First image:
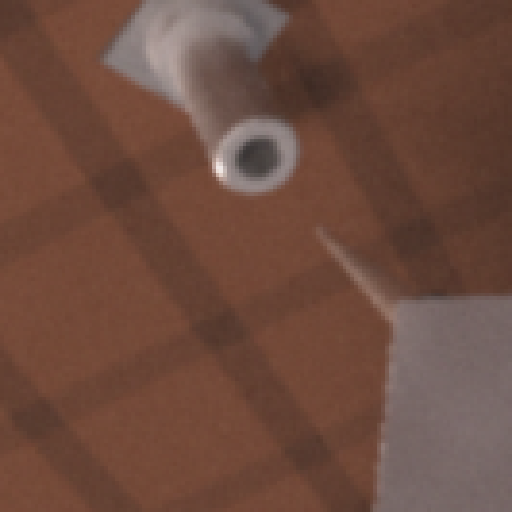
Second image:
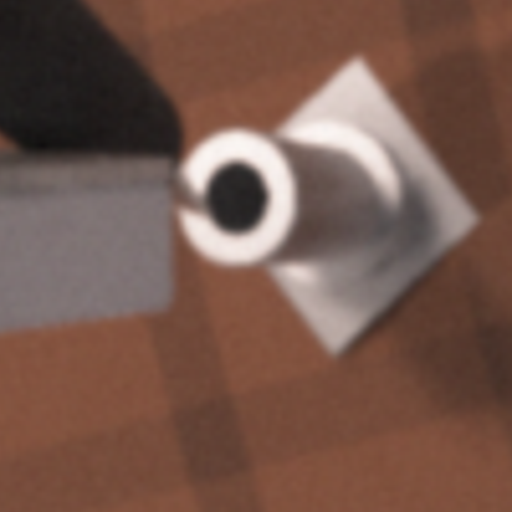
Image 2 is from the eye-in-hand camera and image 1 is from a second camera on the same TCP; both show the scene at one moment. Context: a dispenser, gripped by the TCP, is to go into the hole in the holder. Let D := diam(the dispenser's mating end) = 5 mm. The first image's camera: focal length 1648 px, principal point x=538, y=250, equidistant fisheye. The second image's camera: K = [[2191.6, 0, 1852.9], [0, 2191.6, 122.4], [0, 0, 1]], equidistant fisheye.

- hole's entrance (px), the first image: x=259, y=157
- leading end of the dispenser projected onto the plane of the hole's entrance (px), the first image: x=281, y=159
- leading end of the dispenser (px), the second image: x=202, y=211
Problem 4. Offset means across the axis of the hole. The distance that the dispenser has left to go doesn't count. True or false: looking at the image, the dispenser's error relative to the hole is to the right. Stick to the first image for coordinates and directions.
True
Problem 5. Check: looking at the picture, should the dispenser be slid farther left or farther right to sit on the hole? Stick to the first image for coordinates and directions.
Farther left
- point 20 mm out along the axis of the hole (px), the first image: x=302, y=239
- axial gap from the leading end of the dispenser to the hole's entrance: 17.3 mm
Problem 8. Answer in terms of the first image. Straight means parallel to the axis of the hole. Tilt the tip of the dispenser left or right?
Right
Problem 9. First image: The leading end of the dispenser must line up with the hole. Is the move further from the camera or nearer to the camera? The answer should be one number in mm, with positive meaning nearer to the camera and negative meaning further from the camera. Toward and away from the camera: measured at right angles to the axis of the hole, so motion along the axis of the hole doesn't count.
1.9
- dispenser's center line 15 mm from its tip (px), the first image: x=372, y=277
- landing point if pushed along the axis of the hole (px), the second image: x=266, y=214
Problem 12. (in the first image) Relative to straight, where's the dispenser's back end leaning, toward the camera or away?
It's leaning toward the camera.
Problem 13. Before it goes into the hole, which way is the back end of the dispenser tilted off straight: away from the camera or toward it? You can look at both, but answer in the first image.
The back end is tilted 6° toward the camera.
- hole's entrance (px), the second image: x=236, y=197
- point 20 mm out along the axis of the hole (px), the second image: x=158, y=191
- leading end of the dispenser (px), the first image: x=319, y=229
